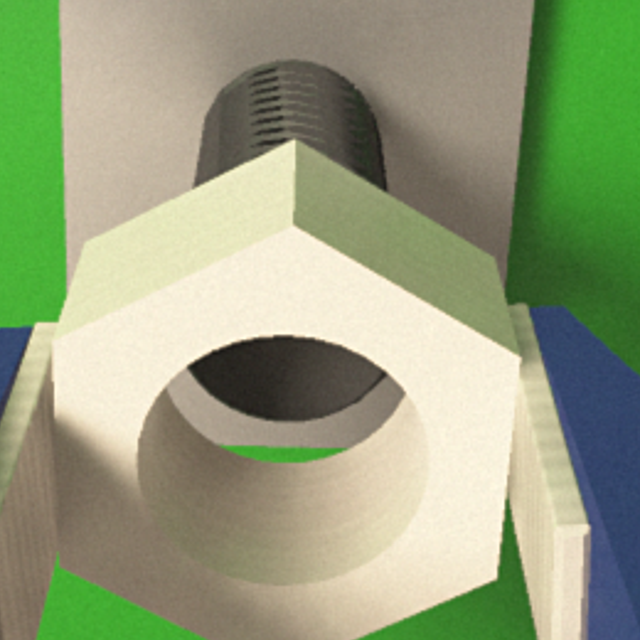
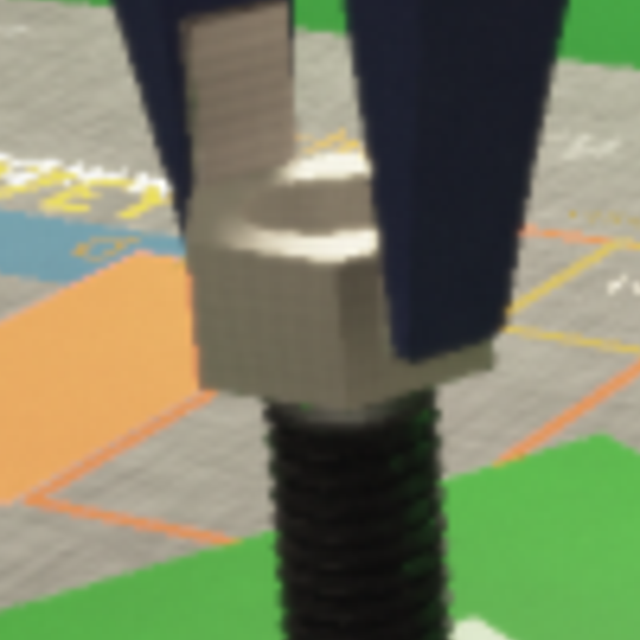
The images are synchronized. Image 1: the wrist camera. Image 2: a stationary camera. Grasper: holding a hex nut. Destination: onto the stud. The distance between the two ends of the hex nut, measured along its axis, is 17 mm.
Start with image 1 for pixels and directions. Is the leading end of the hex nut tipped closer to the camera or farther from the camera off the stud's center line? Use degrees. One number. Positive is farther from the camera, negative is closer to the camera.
0

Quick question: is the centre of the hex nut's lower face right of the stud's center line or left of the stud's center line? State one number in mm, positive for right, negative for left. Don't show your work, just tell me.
0.0

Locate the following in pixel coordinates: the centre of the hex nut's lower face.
[287, 353]

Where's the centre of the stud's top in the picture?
[288, 326]

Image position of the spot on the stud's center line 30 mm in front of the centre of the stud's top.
[284, 530]

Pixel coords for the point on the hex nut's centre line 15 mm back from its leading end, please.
[284, 450]

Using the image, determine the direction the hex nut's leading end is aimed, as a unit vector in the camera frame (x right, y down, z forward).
[-0.03, -0.42, 0.91]

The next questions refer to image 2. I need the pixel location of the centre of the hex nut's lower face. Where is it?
[347, 350]

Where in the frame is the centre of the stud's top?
[350, 391]

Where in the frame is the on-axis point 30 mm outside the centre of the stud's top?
[331, 132]

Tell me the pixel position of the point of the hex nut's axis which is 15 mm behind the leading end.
[337, 221]

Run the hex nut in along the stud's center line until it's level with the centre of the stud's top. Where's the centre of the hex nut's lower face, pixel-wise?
[350, 391]

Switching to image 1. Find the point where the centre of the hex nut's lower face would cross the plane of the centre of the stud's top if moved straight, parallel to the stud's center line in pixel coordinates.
[288, 326]
